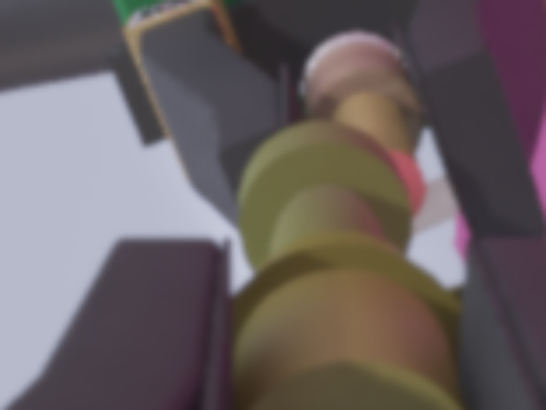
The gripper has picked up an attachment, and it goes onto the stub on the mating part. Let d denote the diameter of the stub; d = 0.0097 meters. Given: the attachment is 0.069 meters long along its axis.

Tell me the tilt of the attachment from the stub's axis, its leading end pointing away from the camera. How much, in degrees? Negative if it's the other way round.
0
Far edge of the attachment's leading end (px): (337, 278)
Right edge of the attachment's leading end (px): (404, 186)
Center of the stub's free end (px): (384, 196)
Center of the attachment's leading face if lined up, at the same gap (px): (385, 200)
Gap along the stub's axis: 1.7 mm
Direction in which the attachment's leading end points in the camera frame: [0.00, -0.33, 0.95]
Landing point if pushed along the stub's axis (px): (322, 197)
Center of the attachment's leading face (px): (322, 201)

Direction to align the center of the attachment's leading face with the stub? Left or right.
Right
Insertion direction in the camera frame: [0.00, -0.33, 0.95]
